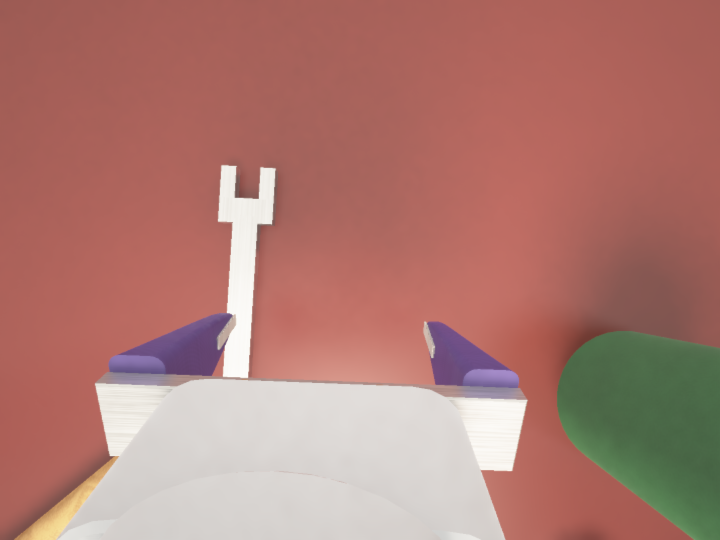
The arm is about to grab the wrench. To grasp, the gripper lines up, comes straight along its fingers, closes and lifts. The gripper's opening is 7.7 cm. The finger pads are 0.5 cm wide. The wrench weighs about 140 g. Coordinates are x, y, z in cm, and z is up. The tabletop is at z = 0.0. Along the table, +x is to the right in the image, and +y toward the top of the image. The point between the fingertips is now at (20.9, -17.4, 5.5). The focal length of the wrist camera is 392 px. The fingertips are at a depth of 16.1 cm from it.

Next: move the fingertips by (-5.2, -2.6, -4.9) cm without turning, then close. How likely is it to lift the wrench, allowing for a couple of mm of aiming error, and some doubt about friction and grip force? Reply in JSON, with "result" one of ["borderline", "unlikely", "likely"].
{"result": "likely"}

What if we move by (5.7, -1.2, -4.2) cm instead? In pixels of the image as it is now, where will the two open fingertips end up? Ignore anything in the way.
(370, 334) and (518, 340)

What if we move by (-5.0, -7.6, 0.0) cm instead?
(110, 508) and (301, 515)

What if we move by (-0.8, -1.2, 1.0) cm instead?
(208, 352) and (408, 360)

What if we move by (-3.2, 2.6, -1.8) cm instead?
(178, 258) and (347, 265)

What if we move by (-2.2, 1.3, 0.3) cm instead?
(180, 287) and (371, 295)

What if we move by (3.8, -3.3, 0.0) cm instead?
(330, 398) and (517, 406)
